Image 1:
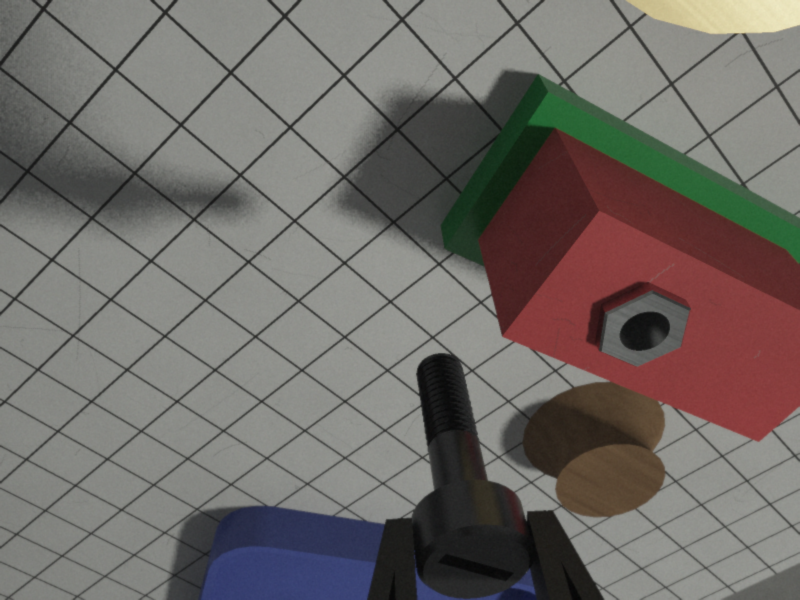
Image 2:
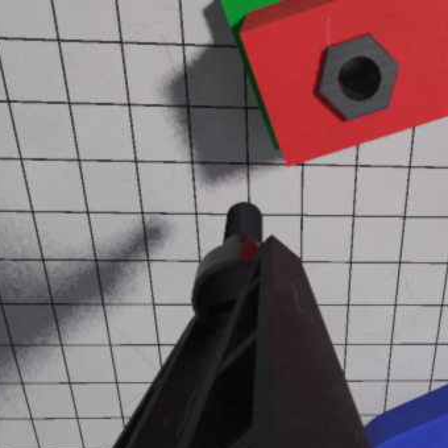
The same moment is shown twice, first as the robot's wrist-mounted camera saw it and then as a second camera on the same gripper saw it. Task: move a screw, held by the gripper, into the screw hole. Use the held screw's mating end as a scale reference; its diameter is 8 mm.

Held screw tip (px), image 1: [439, 369]
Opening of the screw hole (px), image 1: [644, 331]
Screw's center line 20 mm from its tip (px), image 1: [456, 460]
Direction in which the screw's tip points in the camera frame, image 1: [-0.08, -0.59, 0.81]
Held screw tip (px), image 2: [244, 218]
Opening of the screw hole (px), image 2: [359, 79]
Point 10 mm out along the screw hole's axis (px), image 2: [364, 90]
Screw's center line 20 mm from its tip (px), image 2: [241, 257]
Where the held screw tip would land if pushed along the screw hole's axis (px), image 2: [246, 206]
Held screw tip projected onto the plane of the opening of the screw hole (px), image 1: [435, 344]
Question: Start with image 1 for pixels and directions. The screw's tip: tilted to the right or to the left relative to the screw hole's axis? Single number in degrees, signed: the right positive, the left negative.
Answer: -2
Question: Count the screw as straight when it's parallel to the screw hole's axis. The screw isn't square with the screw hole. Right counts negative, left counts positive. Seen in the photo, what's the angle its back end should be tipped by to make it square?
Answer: 2°
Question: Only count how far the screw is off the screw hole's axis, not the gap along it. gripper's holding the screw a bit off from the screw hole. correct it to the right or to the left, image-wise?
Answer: to the right
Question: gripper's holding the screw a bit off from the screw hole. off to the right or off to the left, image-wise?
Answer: to the left
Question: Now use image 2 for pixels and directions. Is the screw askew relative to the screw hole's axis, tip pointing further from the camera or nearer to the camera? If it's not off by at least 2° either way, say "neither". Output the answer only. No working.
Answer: neither
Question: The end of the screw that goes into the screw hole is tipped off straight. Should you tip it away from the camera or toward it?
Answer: toward
